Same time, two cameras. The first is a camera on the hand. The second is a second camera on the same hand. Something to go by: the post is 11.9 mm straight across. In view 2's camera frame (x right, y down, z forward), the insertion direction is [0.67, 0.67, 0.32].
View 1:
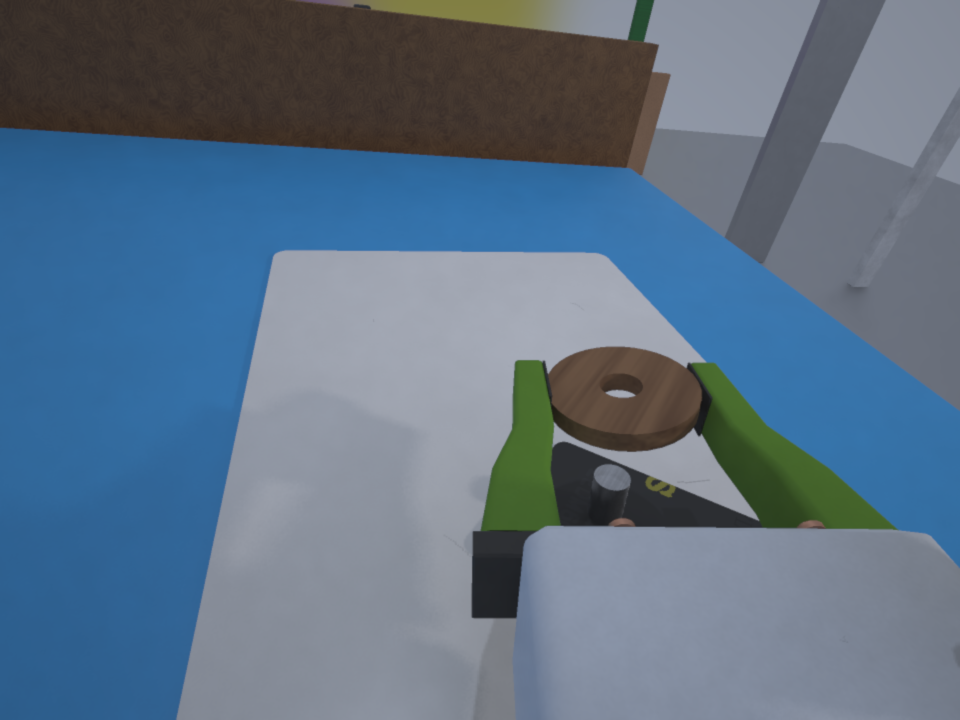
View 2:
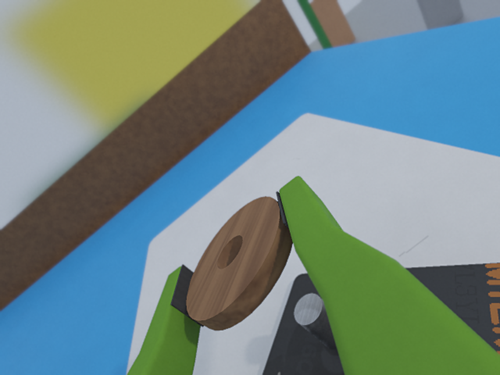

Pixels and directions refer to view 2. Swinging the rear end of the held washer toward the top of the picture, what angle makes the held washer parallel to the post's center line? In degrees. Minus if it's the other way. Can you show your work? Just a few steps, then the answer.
Leading end at [244, 262]
10 mm back along its center line: [221, 245]
If it were straight, that would be at [223, 243]
The difference has a component of 2.9 px toward the bottom of the picture
At about 3.24 px/mm, that's 2.9 / 3.24 = 0.9 mm
Its rear end leans asin(0.9 / 10) = 5° that way, so its leading end points toward the top of the picture
Answer: +5

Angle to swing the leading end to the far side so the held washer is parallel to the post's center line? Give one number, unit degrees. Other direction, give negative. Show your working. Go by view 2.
Leading end at [244, 262]
10 mm back along its center line: [221, 245]
If it were straight, that would be at [223, 243]
The difference has a component of 0.6 px to the far side
At about 1.27 px/mm, that's 0.6 / 1.27 = 0.5 mm
Its rear end leans asin(0.5 / 10) = 3° that way, so its leading end points to the near side
Answer: +3

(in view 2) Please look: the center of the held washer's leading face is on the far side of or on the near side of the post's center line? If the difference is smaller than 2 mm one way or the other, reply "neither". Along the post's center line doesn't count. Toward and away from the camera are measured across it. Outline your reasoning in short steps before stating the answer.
View 2: leading end at [244, 262], post at [307, 308]
View 1: leading end at [619, 402], post at [612, 477]
Let g be the gap along the axis, d the offset away from view 2's camera, and s the offset downward in view 2
s ≈ 2.3 mm
In view 2 it looks 23.3 mm out along the axis: 0.73 g + 0.69 d - 0.01 s = 23.3
In view 1 it looks -2.4 mm across the axis (right is positive): -0.76 d - 0.65 s = -2.4
Solving: g = 30.8 mm, d = 1.2 mm
Answer: neither

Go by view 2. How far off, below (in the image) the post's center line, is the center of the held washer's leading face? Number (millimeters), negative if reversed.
+2.3
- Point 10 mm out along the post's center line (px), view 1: [617, 454]
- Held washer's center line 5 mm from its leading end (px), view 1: [620, 388]
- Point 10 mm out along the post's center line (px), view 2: [290, 293]
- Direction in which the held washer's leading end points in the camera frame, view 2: [0.74, 0.60, 0.29]
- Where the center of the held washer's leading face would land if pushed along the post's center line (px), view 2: [301, 312]
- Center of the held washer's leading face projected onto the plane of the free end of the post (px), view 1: [604, 477]

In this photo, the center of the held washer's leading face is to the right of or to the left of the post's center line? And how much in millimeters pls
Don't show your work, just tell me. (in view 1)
2.5 mm left
